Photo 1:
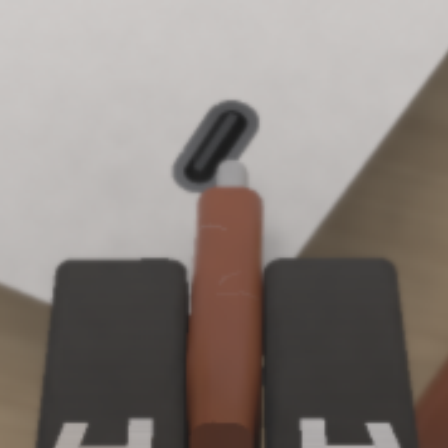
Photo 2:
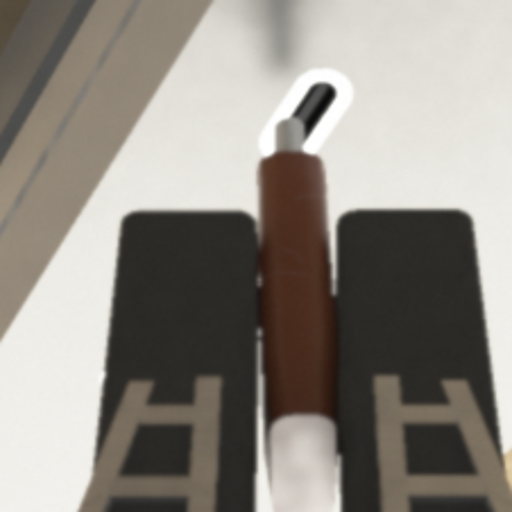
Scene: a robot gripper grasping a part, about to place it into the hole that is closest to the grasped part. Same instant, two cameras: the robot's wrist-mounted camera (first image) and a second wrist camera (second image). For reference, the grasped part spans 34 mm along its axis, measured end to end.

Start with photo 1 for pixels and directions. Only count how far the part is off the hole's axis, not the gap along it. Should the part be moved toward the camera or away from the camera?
toward the camera
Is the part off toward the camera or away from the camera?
away from the camera
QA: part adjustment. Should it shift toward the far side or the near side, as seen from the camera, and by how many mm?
Near side, 0.9 mm
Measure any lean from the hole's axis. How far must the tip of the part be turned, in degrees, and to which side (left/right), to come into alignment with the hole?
1.7 degrees, left
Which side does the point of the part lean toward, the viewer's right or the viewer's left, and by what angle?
The viewer's right, 1.7°
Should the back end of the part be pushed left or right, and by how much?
Right, 1.7°
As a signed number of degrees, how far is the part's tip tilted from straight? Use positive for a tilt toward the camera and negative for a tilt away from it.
-1.7°
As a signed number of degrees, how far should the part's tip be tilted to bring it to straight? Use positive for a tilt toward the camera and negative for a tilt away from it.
+1.7°
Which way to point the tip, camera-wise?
Toward the camera.
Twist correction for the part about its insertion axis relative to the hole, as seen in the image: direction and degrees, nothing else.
clockwise 29.3°
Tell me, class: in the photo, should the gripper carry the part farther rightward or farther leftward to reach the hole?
It should carry it farther leftward.
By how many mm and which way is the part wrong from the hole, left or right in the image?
1.4 mm right
